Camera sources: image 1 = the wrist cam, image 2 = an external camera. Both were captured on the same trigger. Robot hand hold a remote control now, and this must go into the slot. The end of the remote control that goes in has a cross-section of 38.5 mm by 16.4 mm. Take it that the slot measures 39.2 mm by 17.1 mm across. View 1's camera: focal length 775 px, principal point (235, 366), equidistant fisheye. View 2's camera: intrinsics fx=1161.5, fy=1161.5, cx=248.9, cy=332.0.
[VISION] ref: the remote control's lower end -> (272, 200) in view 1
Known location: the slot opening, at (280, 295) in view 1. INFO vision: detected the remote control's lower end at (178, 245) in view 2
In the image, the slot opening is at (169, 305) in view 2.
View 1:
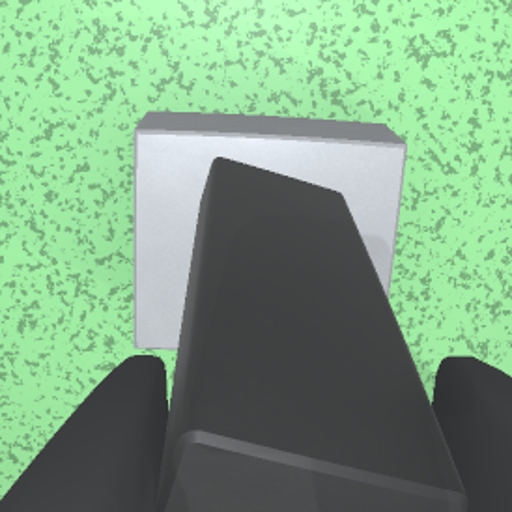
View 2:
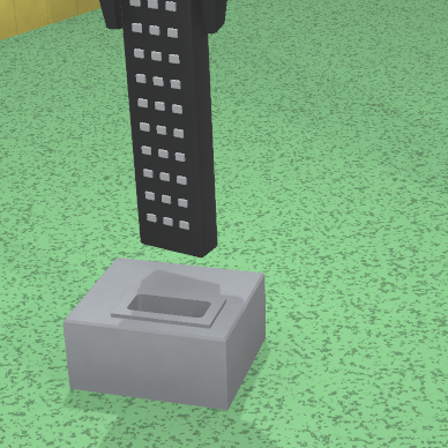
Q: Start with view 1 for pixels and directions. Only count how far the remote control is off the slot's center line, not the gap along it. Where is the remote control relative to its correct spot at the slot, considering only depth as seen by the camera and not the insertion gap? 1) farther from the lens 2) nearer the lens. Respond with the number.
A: 2

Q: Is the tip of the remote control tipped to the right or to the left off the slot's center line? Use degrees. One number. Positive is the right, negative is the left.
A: 0.5

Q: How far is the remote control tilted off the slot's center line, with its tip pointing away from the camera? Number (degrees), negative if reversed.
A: -1.7

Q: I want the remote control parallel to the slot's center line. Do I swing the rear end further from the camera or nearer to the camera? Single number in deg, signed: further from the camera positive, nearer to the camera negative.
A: -1.7

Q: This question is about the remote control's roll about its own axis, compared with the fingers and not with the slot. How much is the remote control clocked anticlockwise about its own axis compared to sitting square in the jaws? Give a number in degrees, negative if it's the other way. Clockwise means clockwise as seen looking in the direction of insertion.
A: -16.6

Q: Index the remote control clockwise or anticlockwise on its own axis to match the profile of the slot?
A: Anticlockwise

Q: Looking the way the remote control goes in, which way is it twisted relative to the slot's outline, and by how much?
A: Clockwise, 13.9°
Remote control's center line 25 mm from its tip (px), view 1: (276, 228)
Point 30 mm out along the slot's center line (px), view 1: (286, 335)
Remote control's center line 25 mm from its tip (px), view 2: (176, 200)
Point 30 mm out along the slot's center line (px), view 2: (166, 250)
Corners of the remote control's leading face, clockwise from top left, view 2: (141, 243), (156, 232), (216, 246), (202, 258)
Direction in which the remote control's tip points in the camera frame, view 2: [0.03, 0.86, 0.52]
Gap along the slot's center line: 16 mm
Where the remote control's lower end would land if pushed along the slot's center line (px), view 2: (180, 273)
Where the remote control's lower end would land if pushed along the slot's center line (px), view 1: (269, 186)

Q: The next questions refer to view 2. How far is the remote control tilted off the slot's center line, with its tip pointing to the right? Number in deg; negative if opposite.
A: 0.7

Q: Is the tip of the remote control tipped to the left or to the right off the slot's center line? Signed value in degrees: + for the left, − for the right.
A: -0.7
